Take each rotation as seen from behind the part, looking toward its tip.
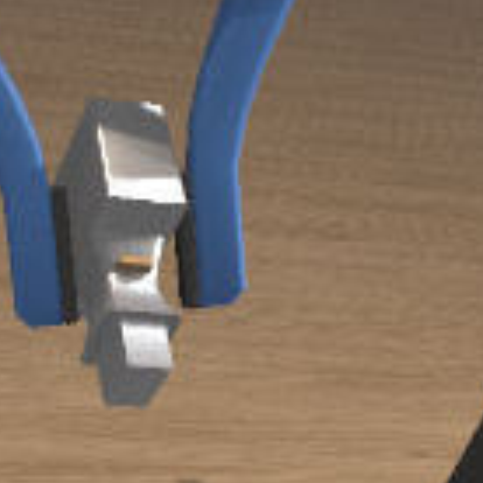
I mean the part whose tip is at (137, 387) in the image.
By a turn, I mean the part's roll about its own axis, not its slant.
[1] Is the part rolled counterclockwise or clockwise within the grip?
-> Counterclockwise
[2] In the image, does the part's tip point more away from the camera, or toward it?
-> Toward
